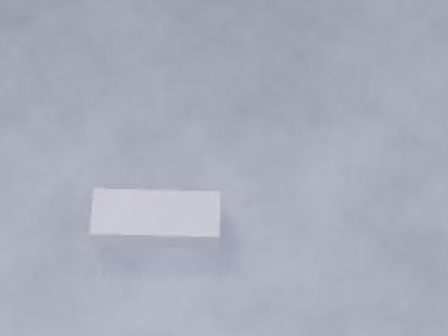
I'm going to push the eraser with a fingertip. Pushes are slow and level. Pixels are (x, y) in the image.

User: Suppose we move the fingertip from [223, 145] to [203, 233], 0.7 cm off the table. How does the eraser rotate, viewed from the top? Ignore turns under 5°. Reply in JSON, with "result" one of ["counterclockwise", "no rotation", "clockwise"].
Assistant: {"result": "clockwise"}
